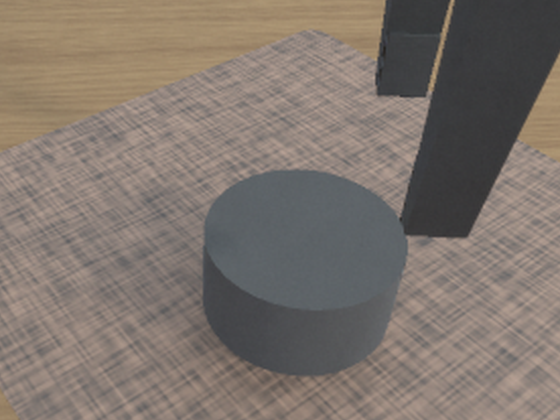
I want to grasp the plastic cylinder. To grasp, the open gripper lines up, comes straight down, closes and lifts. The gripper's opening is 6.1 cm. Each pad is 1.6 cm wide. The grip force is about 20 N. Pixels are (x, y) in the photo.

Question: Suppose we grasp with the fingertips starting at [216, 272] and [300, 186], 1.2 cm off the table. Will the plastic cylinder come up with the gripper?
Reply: No
